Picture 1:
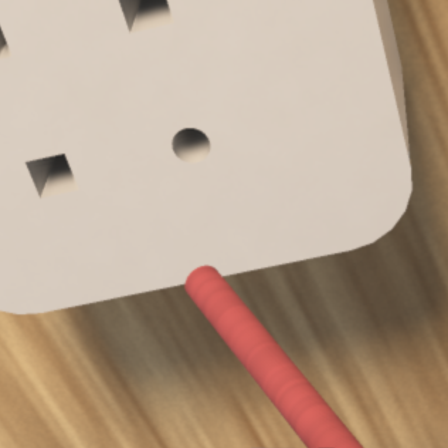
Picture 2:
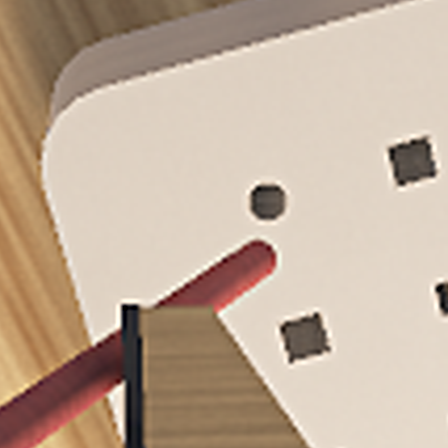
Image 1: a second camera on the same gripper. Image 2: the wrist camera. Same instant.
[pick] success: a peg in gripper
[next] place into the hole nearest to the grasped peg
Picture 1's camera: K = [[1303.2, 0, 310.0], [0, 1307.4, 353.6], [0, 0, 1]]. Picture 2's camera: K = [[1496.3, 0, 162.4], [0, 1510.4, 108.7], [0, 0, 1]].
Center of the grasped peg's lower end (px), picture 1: [202, 281]
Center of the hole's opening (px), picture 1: [191, 145]
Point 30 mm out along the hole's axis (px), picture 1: [164, 278]
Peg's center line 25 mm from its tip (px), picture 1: [311, 418]
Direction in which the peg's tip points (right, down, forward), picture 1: [-0.46, -0.54, 0.70]
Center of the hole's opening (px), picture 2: [267, 202]
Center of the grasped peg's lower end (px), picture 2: [259, 258]
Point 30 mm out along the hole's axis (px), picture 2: [297, 288]
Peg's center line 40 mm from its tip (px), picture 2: [60, 397]
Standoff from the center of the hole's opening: 2.70 cm
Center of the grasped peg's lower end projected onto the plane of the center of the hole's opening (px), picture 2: [238, 184]
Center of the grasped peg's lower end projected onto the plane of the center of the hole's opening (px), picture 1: [221, 162]

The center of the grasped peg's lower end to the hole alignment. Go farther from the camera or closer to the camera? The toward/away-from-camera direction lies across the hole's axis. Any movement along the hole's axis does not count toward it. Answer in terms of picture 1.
Closer

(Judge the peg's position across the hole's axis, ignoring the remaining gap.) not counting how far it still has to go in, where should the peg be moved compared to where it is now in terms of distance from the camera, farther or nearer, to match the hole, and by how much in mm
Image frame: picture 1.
nearer, 1.5 mm

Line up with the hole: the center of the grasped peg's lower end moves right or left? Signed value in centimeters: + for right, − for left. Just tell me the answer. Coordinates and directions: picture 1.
-0.40

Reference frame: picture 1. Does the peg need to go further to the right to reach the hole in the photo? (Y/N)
N
